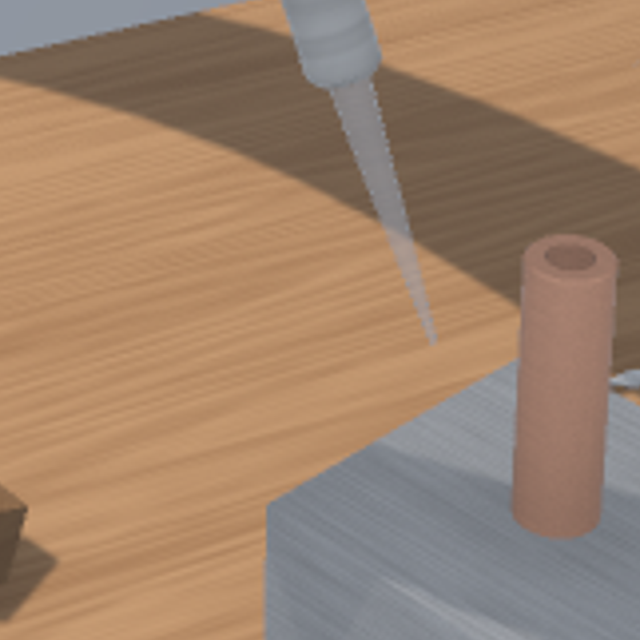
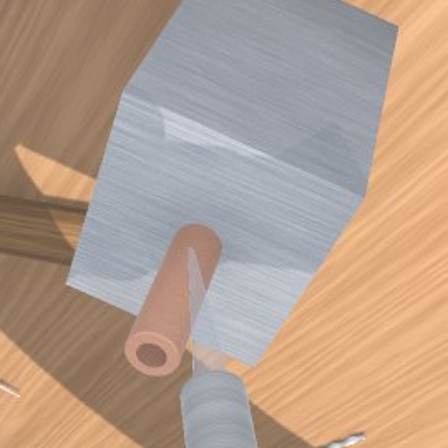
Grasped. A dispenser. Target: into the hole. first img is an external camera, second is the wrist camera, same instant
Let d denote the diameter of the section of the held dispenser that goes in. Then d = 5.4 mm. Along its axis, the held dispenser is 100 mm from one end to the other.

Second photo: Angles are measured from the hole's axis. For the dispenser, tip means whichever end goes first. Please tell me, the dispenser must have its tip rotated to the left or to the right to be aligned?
To the right.
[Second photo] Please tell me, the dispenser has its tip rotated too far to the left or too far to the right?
Too far to the left.
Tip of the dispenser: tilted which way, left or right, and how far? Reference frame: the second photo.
17° to the left
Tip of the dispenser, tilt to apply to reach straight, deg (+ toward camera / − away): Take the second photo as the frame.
8°
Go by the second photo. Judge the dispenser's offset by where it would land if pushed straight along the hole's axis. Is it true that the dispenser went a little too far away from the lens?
No
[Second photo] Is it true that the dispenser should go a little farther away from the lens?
Yes
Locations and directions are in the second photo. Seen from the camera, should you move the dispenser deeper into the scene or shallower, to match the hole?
Deeper
